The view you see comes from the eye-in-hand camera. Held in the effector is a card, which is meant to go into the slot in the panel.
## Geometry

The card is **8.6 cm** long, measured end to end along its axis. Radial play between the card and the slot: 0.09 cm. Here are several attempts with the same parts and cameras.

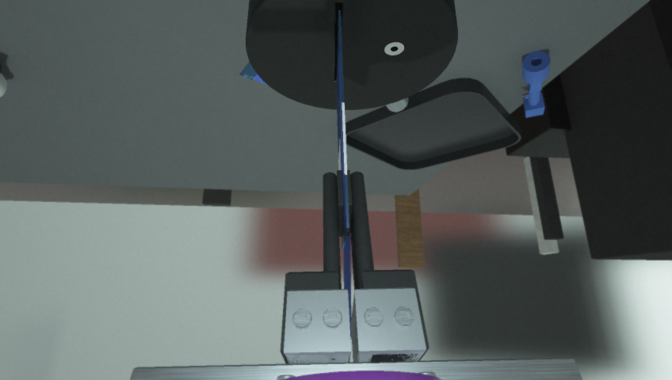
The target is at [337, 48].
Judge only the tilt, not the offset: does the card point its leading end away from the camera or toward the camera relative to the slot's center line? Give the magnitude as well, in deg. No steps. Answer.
away, 1.2°
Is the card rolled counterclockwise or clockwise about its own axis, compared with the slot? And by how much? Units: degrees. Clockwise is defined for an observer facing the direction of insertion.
0.0°

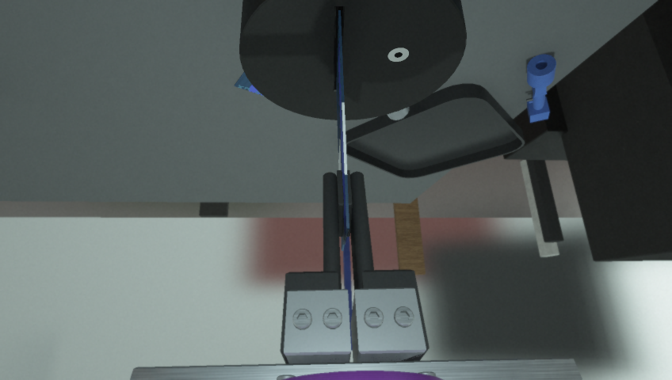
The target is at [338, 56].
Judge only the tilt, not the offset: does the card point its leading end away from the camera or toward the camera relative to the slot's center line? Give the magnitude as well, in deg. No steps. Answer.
0.0°
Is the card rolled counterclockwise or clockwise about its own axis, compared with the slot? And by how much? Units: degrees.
0.0°

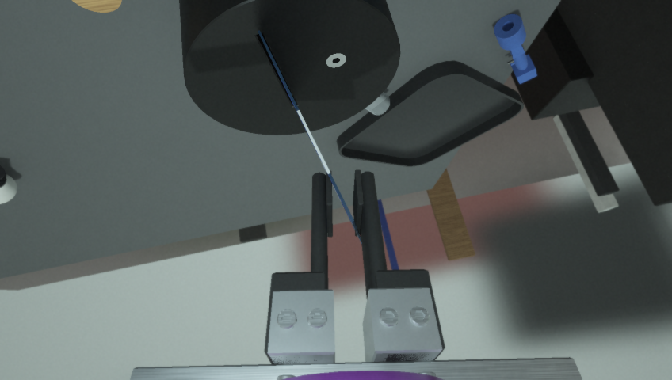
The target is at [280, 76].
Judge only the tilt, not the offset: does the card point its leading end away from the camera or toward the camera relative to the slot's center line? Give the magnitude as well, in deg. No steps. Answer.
away, 2.5°
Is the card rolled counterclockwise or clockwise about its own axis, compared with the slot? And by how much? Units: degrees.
clockwise, 0.7°

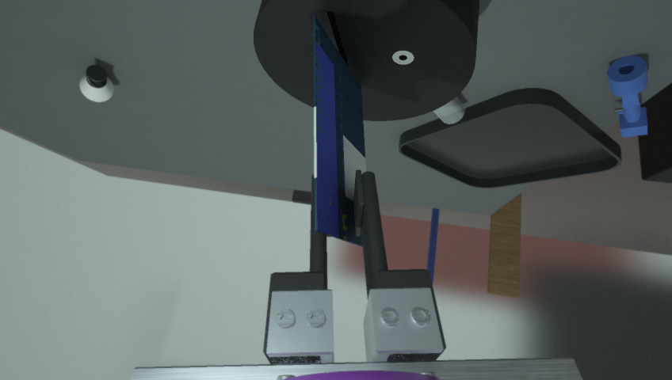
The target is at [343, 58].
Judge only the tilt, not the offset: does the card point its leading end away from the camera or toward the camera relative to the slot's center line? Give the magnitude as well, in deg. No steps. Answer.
away, 2.8°
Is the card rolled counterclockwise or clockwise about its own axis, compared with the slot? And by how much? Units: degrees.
counterclockwise, 10.9°

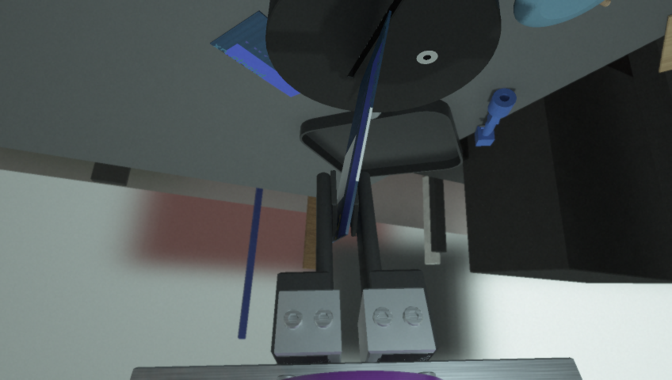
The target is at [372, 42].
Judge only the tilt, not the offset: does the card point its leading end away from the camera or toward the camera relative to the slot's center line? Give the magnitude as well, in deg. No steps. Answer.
toward, 1.3°
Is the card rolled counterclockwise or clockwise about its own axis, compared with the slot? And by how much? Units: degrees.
counterclockwise, 9.9°

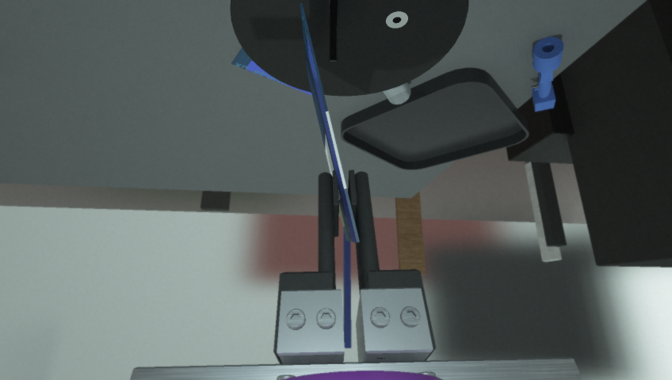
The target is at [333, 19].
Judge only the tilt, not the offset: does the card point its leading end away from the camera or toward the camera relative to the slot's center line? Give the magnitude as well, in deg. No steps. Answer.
toward, 9.2°
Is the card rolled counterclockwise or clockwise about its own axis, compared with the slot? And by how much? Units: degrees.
0.0°

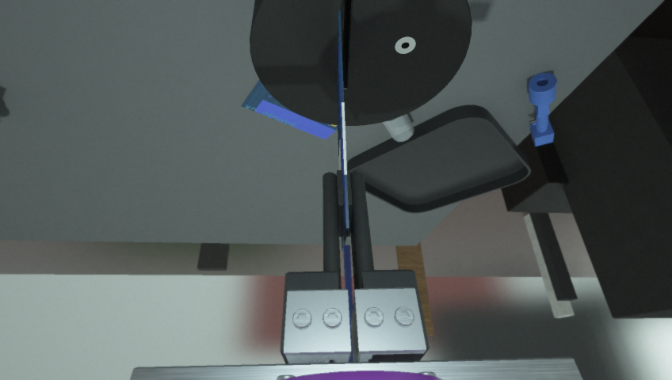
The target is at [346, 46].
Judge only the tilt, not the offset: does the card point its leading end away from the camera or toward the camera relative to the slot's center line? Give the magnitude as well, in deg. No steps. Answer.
toward, 9.8°
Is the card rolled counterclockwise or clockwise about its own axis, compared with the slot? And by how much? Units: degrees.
counterclockwise, 0.2°
